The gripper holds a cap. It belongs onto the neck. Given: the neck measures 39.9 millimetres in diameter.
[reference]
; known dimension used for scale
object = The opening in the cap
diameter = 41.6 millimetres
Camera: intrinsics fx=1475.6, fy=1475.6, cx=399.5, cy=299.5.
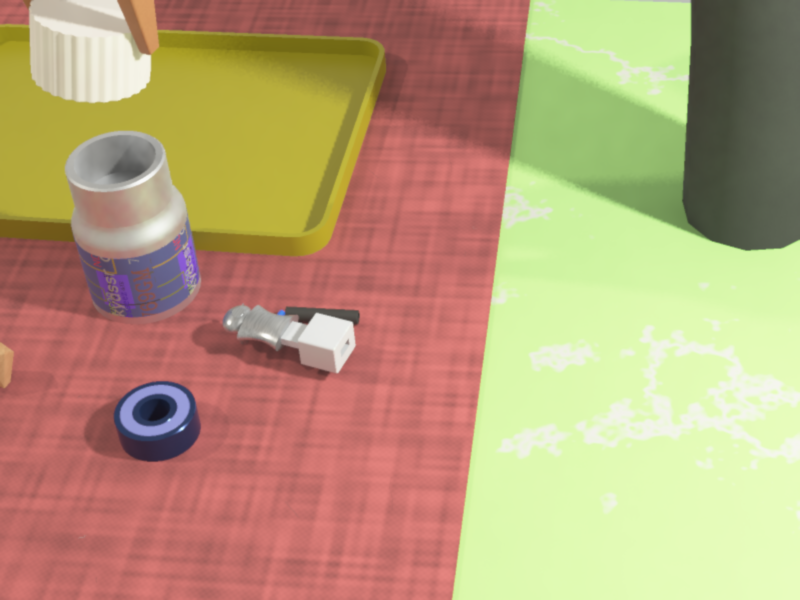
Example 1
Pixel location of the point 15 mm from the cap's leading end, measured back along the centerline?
[91, 38]
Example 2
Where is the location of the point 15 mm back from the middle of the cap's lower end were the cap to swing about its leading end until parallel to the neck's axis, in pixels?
[82, 40]
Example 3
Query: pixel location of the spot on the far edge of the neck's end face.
[108, 132]
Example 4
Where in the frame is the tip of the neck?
[114, 159]
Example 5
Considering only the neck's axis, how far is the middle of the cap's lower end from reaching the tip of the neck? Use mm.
33.1 mm
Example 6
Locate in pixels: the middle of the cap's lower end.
[91, 73]
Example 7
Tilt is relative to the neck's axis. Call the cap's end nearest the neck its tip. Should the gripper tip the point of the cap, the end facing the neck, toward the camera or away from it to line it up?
Away from it
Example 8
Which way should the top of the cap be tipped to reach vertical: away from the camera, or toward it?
toward
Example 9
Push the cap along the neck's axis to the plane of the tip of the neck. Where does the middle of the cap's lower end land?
[108, 142]
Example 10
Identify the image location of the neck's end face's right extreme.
[162, 148]
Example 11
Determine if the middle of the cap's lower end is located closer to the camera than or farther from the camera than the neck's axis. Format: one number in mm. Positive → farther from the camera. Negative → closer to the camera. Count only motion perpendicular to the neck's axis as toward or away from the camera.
12.1
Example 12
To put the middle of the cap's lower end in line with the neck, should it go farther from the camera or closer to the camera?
closer
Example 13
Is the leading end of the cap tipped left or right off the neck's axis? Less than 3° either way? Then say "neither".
left
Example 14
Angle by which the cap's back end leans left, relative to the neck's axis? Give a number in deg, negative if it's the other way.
-12
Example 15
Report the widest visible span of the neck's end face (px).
97
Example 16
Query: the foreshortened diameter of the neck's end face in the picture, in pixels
55
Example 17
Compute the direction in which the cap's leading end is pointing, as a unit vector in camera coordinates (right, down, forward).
[-0.12, 0.80, 0.59]
